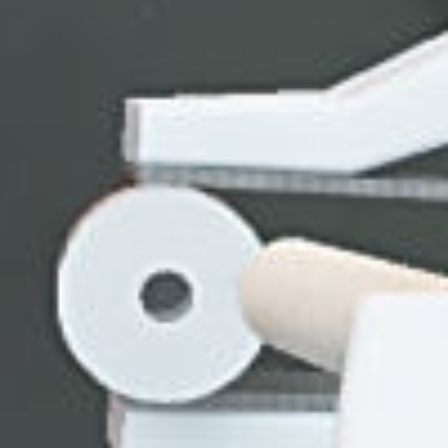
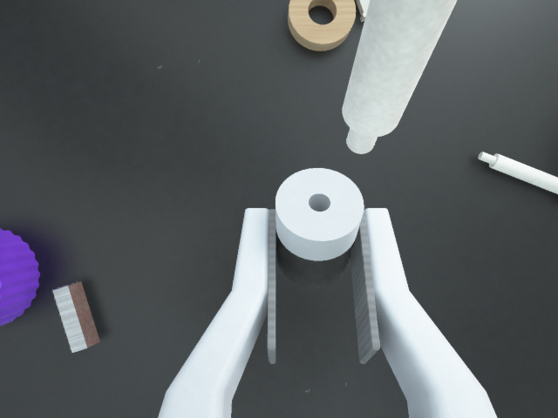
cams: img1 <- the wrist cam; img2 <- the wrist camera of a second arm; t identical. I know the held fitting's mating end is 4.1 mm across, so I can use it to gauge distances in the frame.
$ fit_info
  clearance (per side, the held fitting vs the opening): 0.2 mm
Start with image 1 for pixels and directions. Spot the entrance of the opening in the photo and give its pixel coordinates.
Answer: (166, 296)
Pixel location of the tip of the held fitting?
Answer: (262, 284)
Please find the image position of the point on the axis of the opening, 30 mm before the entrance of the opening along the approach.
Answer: (187, 344)
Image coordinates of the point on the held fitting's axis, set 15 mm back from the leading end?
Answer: (322, 304)
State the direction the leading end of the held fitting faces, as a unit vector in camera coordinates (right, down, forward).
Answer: [-0.37, -0.09, 0.93]
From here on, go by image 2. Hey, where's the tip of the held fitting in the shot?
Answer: (360, 142)
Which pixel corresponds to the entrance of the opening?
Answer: (319, 202)
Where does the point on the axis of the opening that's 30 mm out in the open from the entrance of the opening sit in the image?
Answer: (335, 84)
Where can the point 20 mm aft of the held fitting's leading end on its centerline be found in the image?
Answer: (397, 40)
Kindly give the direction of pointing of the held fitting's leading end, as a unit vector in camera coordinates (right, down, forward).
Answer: [-0.02, 0.40, 0.92]
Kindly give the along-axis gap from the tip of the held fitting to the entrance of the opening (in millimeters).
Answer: 24 mm
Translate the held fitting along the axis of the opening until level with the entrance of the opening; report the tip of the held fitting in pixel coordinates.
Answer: (340, 225)
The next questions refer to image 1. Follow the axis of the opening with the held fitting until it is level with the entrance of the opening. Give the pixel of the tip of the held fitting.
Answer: (236, 253)
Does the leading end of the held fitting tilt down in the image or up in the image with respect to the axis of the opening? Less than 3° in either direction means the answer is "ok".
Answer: ok
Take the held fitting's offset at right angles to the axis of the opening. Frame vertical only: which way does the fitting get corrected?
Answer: Toward the bottom
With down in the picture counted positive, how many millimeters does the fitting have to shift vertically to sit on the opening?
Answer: 3 mm
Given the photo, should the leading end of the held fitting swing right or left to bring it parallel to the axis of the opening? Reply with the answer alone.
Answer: right
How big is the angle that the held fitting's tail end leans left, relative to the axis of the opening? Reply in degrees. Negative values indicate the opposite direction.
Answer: -10
